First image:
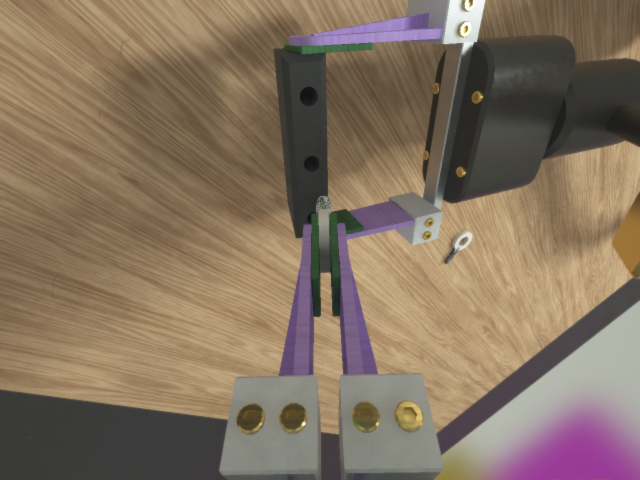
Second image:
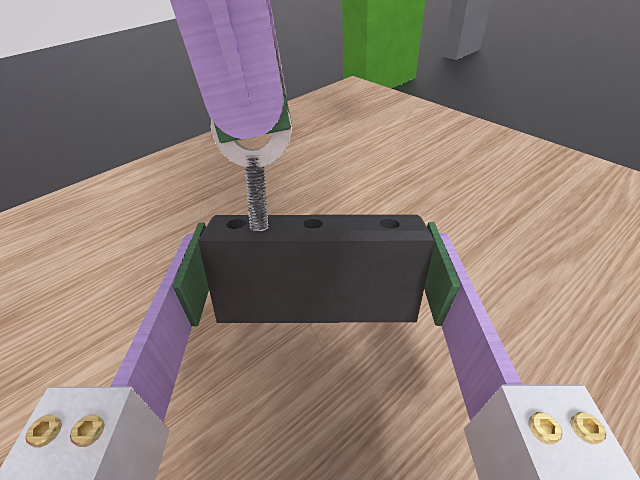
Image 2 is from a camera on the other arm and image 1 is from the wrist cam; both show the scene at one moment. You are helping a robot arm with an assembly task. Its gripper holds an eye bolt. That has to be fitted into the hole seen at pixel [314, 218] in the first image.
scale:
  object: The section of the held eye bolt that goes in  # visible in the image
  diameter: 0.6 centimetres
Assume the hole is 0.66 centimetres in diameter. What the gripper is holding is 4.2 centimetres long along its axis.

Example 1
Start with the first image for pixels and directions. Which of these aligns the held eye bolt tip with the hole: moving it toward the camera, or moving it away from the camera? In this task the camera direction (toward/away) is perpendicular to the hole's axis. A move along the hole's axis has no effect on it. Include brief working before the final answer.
The first image: tip at (323, 201), hole at (314, 218)
The second image: tip at (259, 228), hole at (236, 223)
Let g be the gap along the axis, d the offset away from the first image's camera, and s the offset to the right in the first image
s ≈ 6.5 mm
In the first image it looks -5.6 mm out along the axis: 0.51 g + 0.86 d - 0.04 s = -5.6
In the second image it looks -2.4 mm out along the axis: 0.88 g - 0.01 d - 0.47 s = -2.4
Solving: g = 0.7 mm, d = -6.6 mm
So: away
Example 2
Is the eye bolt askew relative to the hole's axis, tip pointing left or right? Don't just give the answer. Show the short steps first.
Tip at (323, 201)
30 mm back along its center line: (324, 240)
If it were straight, that would be at (339, 239)
The difference has a component of 14.7 px left
At about 2.82 px/mm, that's 14.7 / 2.82 = 5.2 mm
Its rear end leans asin(5.2 / 30) = 10° that way, so its tip points right
So: right
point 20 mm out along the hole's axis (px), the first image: (322, 243)
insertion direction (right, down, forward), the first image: [-0.18, -0.54, 0.83]
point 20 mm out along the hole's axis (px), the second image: (227, 165)
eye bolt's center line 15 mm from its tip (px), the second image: (255, 181)
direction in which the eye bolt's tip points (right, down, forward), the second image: [0.00, 0.93, 0.36]
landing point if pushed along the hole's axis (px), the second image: (259, 230)
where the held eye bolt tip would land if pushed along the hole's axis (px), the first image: (323, 200)
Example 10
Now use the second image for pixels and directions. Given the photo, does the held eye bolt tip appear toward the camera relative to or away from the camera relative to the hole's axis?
toward
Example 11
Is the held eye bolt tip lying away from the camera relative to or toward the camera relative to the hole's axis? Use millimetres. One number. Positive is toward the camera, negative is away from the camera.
6.1
